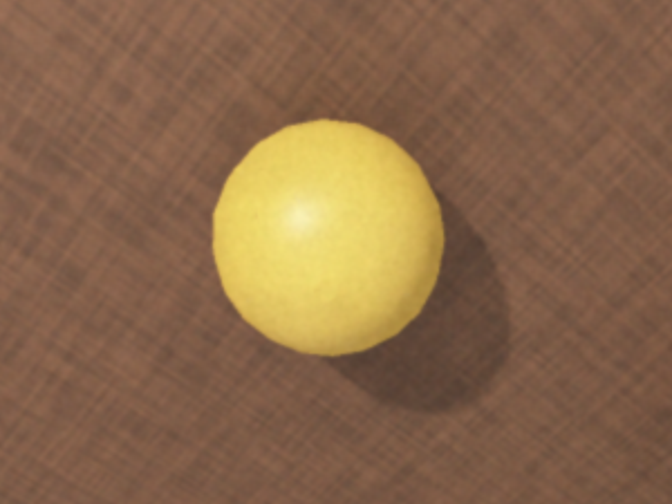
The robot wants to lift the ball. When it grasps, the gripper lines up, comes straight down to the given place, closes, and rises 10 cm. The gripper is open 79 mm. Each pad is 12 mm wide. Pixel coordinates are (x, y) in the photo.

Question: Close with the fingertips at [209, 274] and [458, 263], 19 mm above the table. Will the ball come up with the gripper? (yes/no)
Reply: yes
